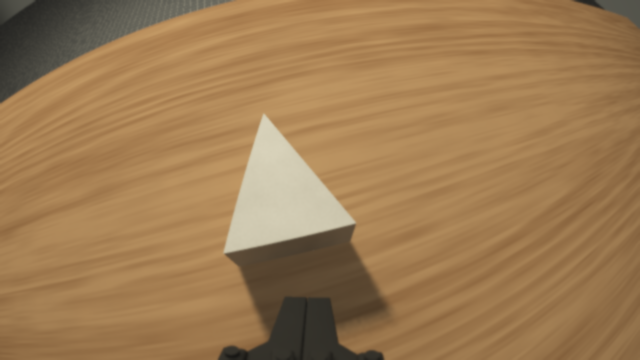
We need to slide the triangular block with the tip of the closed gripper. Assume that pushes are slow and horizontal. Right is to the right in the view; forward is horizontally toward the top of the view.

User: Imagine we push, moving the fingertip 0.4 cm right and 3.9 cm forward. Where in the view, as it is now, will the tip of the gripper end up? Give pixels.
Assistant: (317, 225)

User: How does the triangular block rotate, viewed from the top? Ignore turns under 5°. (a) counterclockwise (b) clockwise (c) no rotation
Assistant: a
